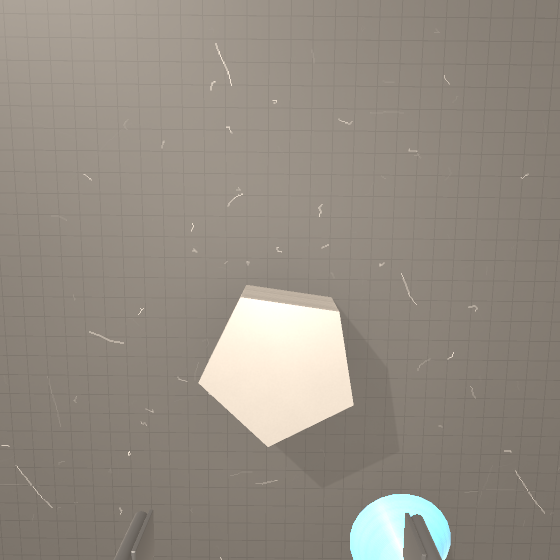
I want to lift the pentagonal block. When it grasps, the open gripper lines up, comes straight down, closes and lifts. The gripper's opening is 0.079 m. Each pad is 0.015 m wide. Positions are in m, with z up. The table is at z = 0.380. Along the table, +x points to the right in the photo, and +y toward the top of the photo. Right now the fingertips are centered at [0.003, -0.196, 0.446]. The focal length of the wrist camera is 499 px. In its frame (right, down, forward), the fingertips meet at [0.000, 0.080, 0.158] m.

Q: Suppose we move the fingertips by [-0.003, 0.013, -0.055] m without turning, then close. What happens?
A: A finger catches its edge, and pushes it aside.
